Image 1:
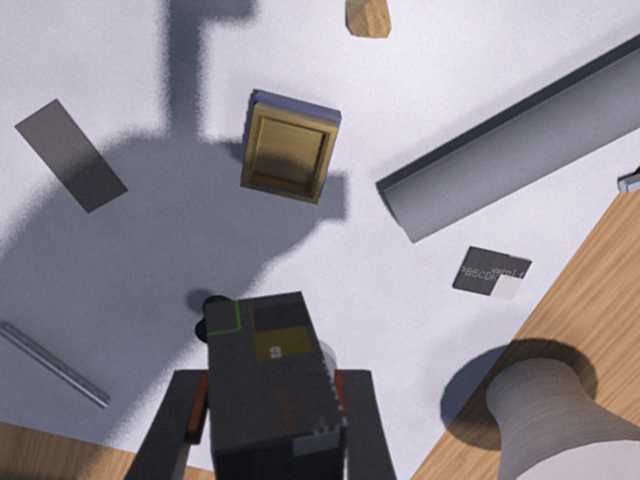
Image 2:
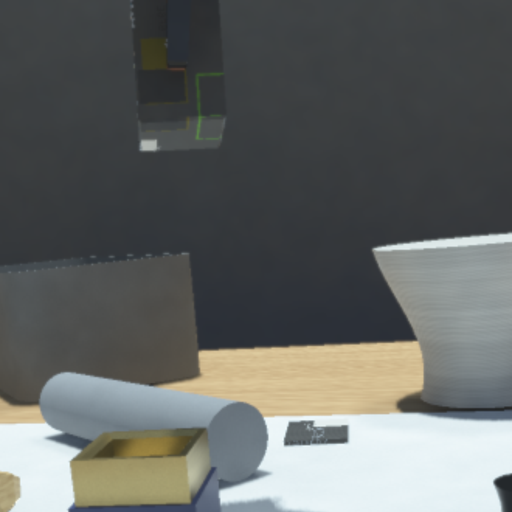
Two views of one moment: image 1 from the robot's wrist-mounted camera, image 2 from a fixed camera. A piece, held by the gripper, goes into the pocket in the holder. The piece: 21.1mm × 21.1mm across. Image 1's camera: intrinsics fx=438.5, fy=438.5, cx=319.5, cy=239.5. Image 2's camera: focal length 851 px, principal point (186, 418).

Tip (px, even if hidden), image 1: (257, 331)
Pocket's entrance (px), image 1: (287, 158)
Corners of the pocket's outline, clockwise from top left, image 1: (262, 119), (326, 135), (310, 194), (250, 180)
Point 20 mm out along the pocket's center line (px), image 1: (283, 176)
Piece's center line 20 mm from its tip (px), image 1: (269, 398)
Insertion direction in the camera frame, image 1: [0.00, -0.46, 0.89]
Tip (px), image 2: (181, 136)
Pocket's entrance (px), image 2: (141, 443)
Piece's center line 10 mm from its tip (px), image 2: (178, 96)
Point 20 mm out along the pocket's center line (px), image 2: (133, 370)
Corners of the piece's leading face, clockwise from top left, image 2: (141, 123), (223, 119), (217, 147), (142, 151)
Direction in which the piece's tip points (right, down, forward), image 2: [0.06, 1.00, -0.03]
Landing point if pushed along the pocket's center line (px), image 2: (209, 438)
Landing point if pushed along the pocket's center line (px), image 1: (283, 203)
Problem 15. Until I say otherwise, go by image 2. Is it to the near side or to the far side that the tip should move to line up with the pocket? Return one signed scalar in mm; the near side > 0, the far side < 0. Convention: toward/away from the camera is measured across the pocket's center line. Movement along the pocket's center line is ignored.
-2
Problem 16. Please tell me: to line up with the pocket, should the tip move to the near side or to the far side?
Far side
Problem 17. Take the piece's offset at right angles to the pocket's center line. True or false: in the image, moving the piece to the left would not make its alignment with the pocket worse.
True
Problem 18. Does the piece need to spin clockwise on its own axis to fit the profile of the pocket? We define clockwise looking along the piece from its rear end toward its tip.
Yes
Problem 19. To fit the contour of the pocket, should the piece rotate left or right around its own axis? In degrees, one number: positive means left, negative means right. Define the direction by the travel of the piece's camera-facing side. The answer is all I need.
14
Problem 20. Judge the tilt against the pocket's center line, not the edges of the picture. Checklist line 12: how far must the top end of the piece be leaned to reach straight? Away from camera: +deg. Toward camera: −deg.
-14°
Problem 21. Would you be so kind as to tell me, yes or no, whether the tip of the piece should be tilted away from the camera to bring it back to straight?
Yes
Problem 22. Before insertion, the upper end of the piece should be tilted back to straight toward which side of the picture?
Left
